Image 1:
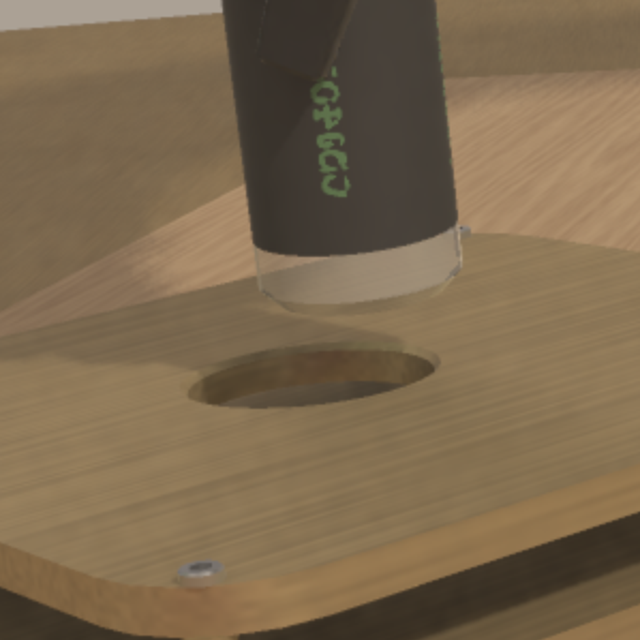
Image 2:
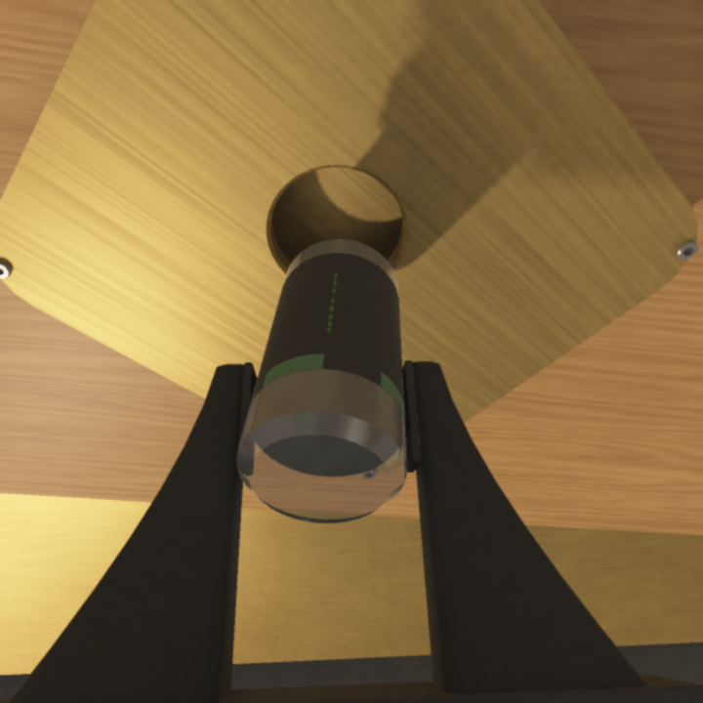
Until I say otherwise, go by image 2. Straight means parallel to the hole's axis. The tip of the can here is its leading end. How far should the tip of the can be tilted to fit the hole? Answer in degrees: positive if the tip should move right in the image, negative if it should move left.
-3°
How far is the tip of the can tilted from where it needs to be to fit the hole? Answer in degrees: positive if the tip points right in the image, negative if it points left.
+3°
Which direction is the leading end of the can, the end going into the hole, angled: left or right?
right
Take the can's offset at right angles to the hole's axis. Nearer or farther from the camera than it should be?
farther
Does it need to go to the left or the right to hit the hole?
left
